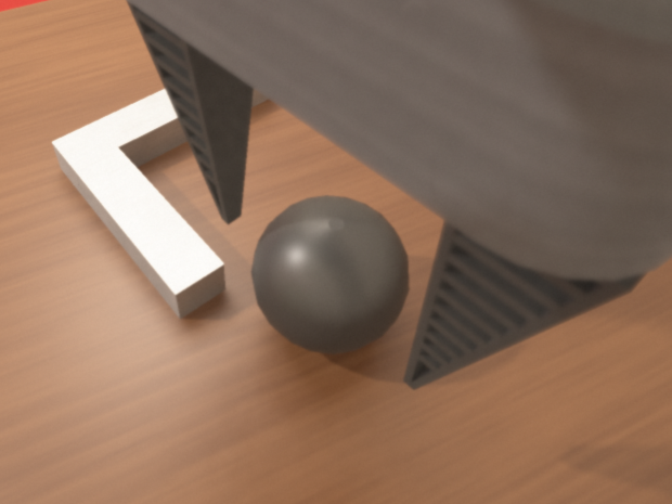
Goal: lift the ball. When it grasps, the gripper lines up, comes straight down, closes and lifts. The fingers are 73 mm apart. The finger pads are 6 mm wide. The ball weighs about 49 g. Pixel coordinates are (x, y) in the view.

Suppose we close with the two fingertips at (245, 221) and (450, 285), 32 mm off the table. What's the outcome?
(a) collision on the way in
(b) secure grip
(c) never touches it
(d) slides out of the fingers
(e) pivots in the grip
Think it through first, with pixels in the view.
Way in: clear.
The fingers overlap it by 21 mm from their tips.
Width at the pads: 51 mm
Once gripped, the pads press on it about 15° from head-on.
Weight: about 49 g
Center of mass: (329, 273), 6 mm horizontally from the middle of where it's gripped
The pads can hold that.
Answer: b
